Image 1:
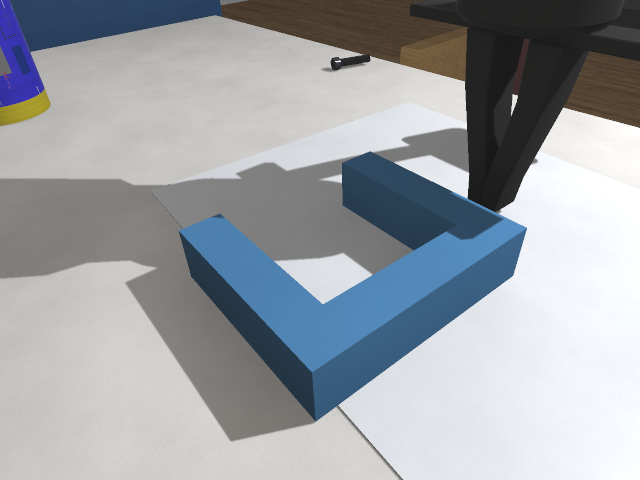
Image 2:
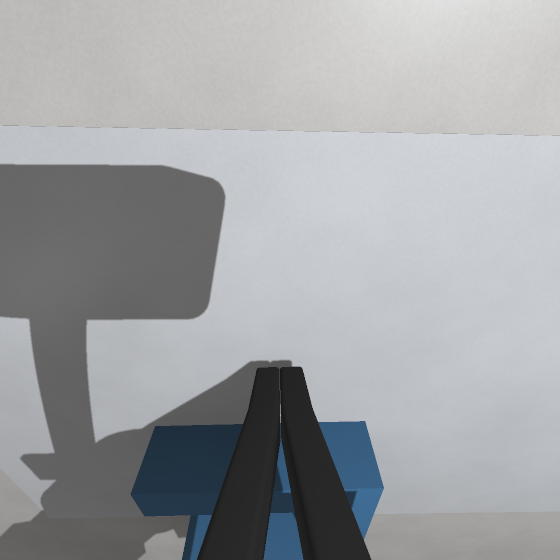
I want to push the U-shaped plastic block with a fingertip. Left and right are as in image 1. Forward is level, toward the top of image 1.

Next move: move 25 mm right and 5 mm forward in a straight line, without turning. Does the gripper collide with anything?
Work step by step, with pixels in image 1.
Path of the gripper's tip: (490, 200) to (532, 194)
Height above the table: 7 mm to 7 mm
Nothing is in the way.
Answer: No.
